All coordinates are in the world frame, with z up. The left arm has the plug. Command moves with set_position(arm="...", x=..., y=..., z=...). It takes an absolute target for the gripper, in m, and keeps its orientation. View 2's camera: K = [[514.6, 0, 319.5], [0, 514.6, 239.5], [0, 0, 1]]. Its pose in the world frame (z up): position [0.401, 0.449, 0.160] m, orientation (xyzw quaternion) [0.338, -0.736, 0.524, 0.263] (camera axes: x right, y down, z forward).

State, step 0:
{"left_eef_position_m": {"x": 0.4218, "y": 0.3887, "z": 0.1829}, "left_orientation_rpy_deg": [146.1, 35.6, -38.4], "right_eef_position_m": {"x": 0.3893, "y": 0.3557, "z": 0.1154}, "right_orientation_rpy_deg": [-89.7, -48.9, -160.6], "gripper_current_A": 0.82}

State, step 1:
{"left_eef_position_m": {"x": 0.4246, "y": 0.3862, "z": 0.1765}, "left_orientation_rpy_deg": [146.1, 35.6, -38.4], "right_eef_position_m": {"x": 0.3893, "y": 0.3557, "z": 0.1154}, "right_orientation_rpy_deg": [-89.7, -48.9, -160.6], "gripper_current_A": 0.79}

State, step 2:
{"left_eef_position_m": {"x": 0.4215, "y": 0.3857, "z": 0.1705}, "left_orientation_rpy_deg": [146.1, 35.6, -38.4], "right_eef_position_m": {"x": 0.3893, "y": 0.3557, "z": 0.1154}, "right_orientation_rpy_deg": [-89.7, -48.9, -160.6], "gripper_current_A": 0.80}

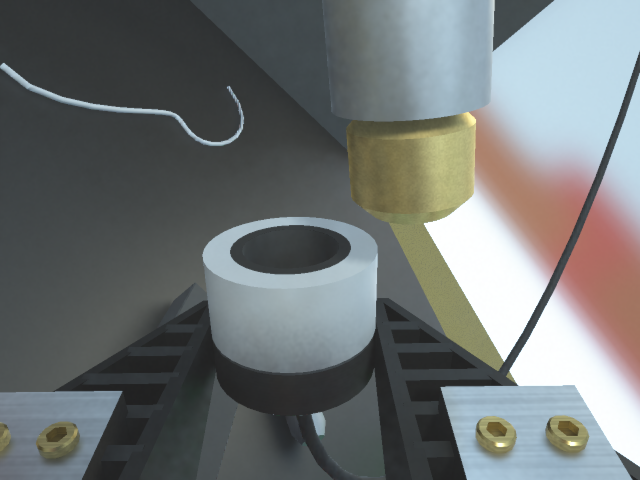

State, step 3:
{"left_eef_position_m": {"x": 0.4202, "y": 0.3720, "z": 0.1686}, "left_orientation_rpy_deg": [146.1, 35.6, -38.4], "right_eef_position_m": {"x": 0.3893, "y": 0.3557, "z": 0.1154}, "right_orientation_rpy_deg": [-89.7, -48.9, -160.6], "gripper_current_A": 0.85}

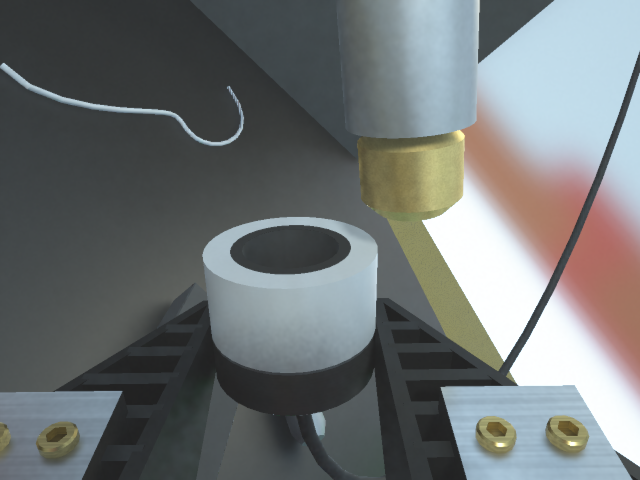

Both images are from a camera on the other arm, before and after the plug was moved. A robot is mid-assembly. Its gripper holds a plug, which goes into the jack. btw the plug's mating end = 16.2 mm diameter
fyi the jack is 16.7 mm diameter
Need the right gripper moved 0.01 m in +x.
set_position(arm="right", x=0.3993, y=0.3557, z=0.1154)
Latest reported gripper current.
0.85 A
